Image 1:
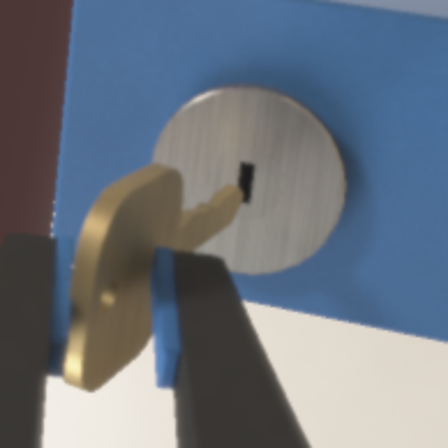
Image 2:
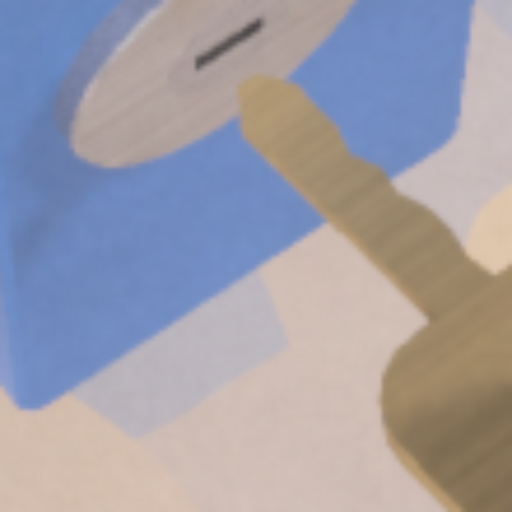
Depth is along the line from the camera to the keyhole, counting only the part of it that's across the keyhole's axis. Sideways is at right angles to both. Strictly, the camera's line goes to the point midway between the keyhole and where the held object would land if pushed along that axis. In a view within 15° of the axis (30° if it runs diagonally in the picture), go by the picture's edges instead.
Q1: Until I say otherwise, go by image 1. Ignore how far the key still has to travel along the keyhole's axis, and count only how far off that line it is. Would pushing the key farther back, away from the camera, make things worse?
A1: Yes
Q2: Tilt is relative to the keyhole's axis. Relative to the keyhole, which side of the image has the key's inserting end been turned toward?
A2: Right
